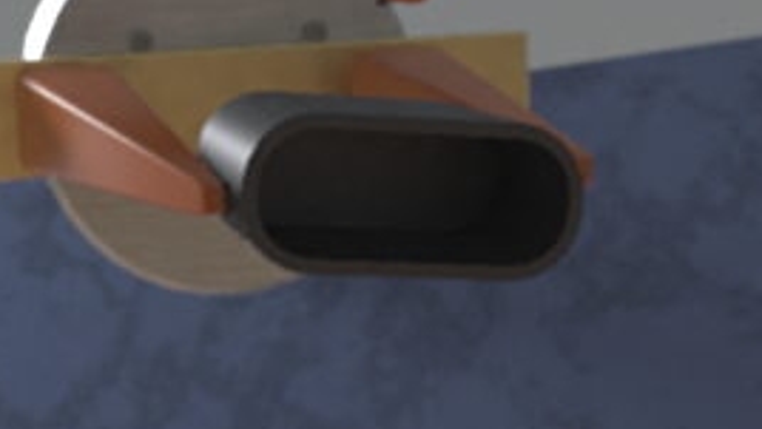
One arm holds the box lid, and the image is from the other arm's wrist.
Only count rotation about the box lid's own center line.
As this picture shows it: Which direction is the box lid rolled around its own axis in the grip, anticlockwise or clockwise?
clockwise
